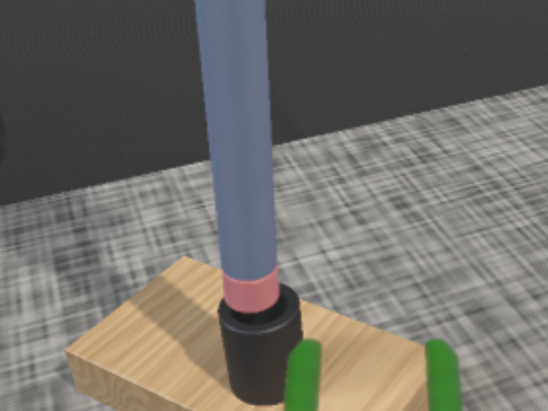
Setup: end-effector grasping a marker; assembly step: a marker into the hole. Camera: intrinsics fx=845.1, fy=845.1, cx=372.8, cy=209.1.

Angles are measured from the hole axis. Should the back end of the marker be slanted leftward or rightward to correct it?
It should be slanted leftward.
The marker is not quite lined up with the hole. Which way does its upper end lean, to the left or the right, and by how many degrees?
To the right, 3°
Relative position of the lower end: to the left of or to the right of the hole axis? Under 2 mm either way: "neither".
neither
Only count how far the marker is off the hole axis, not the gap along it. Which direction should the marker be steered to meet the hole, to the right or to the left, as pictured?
It should be steered to the right.
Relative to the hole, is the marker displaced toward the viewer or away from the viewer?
Toward the viewer
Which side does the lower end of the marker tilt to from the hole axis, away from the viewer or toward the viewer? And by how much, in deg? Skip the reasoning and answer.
away, 2°
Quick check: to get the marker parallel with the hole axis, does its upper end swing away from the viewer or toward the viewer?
away
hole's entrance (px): (258, 305)
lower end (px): (251, 296)
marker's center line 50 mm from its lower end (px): (240, 136)
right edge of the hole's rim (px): (286, 300)
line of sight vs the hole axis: 51°
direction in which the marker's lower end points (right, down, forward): [-0.03, 0.82, 0.58]
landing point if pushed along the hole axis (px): (253, 309)
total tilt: 4°
